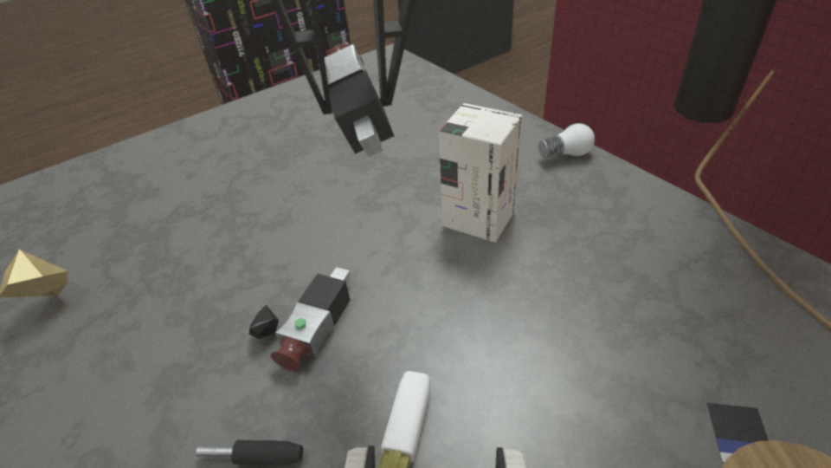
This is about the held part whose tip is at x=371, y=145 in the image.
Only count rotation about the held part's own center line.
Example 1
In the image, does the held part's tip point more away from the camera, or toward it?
toward
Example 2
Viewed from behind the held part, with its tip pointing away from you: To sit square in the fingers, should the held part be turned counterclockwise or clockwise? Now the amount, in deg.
19° counterclockwise
